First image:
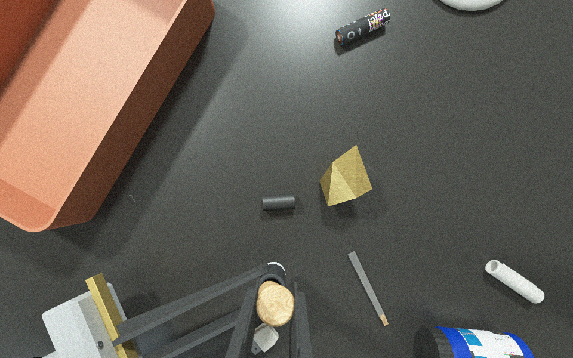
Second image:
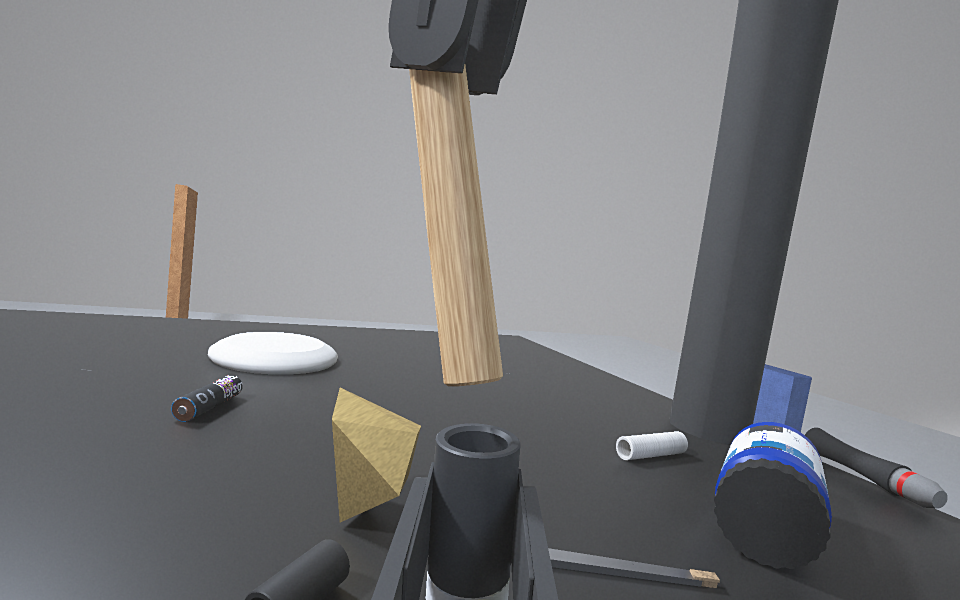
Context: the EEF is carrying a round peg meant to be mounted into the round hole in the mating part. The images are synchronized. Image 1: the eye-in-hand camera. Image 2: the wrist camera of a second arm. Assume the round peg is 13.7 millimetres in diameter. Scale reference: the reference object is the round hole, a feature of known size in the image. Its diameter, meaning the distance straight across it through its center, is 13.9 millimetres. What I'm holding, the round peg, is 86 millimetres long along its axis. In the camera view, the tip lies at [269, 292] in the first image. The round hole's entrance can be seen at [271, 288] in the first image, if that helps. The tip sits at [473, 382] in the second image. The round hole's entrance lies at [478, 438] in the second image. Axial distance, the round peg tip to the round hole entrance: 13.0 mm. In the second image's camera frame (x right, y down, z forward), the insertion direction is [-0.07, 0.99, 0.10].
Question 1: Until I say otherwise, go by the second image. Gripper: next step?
Tilt the round peg's tail end 11° to the right and 11° toward the viewer, pivoting on its tip. Move the round peg 1.9 mm to the right. Then guide it straight in.
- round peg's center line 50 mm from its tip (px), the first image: [272, 298]
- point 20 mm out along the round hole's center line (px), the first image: [269, 299]
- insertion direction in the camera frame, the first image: [-0.01, 0.07, 1.00]
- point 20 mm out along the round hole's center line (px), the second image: [484, 353]
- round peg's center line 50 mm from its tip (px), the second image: [449, 171]
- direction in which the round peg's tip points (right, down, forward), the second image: [0.12, 0.99, -0.09]
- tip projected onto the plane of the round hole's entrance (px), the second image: [470, 437]
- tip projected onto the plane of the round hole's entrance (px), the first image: [270, 286]
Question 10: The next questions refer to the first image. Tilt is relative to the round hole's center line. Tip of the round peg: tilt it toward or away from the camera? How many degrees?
Toward, 15°
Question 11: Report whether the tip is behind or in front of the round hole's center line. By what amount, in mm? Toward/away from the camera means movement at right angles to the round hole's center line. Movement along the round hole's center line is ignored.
in front, 1.7 mm
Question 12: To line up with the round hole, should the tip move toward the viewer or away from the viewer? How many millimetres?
away, 1.7 mm
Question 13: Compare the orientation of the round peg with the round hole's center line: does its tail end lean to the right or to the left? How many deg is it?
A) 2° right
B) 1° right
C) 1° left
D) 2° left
A
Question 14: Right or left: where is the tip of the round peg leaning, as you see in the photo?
left
